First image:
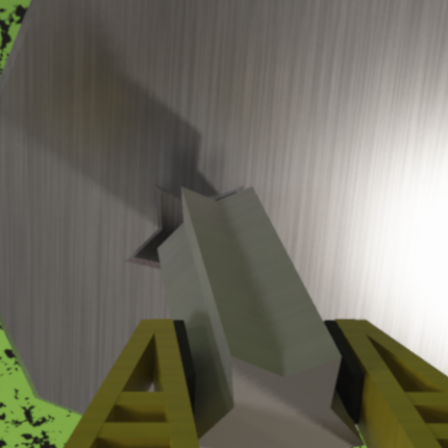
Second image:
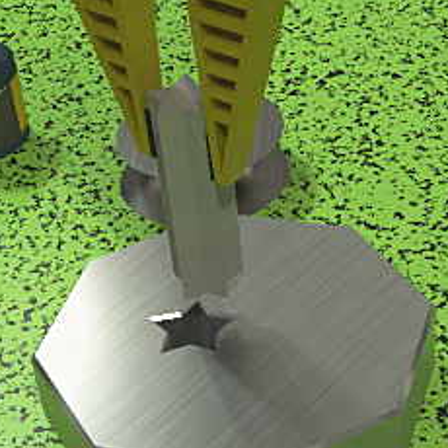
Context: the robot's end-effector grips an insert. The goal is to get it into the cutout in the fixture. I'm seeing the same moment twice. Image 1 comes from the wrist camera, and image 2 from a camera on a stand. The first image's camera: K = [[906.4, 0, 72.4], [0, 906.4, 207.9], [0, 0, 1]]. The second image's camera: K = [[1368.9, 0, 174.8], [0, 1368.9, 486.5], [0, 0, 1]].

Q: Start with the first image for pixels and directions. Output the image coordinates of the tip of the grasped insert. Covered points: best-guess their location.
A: [214, 231]
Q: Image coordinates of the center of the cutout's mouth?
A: [195, 241]
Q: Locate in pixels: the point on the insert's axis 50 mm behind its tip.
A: [260, 361]
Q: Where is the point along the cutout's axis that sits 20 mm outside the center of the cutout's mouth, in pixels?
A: [207, 280]
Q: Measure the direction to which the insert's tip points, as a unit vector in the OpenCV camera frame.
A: [0.02, -0.34, 0.94]
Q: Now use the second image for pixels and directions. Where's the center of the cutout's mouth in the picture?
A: [192, 326]
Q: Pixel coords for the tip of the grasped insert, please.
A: [208, 280]
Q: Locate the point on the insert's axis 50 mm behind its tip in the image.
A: [189, 141]
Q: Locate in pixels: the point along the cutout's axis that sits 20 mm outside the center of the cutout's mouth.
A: [186, 276]
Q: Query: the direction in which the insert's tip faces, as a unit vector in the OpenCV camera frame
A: [0.12, 0.67, 0.73]
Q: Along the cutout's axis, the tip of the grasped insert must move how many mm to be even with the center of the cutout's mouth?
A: 14.1 mm
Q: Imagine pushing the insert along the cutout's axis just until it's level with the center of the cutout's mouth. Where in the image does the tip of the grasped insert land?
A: [212, 315]
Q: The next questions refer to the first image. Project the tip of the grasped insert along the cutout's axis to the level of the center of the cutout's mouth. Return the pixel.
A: [205, 207]
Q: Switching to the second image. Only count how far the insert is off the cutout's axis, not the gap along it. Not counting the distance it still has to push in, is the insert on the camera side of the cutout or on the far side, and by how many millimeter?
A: On the far side, 4.2 mm.
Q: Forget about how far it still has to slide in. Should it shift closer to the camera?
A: Yes
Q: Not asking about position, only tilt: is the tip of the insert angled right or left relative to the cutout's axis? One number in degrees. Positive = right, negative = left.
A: +0.5
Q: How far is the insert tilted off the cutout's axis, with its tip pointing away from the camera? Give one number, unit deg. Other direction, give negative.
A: +0.6
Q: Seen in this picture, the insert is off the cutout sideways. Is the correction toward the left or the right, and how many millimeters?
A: Toward the left, 6.6 mm
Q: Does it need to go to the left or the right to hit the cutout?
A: left
